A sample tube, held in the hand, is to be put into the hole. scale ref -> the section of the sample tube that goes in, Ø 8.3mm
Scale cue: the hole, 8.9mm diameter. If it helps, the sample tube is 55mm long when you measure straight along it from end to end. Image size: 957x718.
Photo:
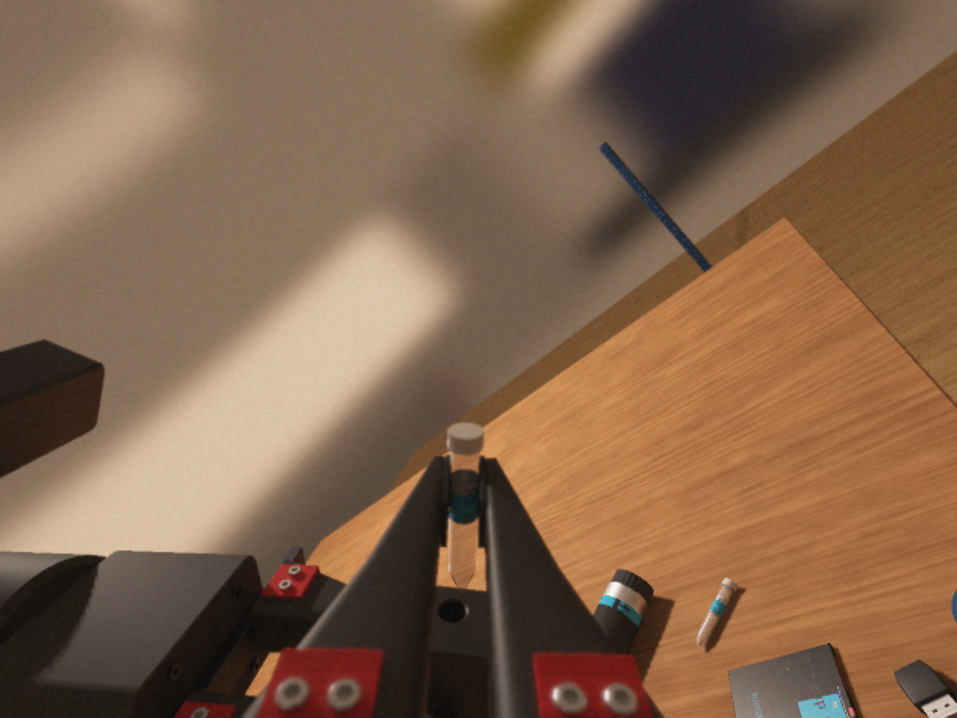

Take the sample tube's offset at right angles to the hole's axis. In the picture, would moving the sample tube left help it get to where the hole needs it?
Yes
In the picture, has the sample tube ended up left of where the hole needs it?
No
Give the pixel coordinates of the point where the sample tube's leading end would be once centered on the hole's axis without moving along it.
(453, 589)
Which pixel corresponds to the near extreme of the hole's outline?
(452, 621)
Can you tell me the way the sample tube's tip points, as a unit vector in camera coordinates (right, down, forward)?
[-0.03, 0.95, 0.31]
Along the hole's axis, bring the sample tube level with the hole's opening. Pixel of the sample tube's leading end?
(461, 610)
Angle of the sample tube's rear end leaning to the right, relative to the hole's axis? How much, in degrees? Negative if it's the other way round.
0
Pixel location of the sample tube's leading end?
(461, 589)
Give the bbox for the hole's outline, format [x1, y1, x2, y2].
[438, 599, 466, 621]
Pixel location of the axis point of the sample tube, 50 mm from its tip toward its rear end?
(465, 447)
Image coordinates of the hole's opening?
(452, 610)
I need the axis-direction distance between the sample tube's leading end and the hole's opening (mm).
8.3 mm
